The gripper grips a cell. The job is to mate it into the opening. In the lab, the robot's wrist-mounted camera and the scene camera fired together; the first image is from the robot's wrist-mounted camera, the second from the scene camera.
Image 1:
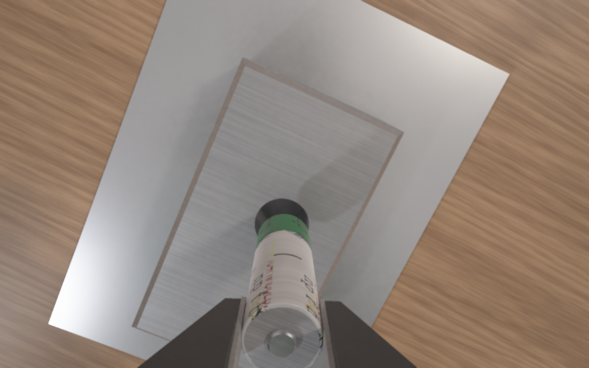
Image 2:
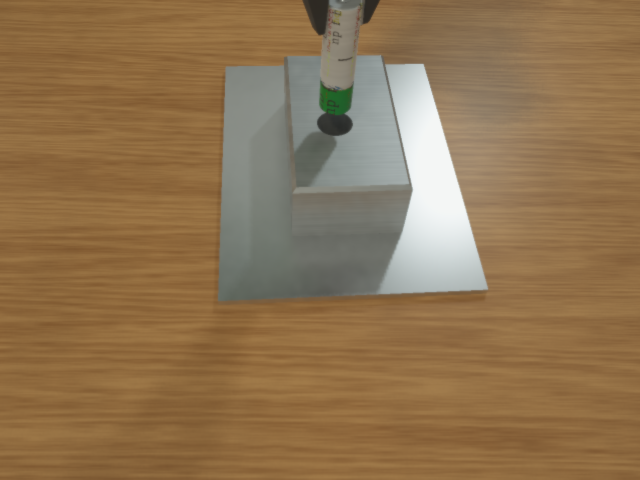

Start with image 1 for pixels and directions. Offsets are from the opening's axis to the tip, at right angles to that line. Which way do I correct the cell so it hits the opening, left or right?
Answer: left

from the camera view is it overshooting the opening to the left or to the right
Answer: to the right

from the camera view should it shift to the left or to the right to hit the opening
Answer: to the left
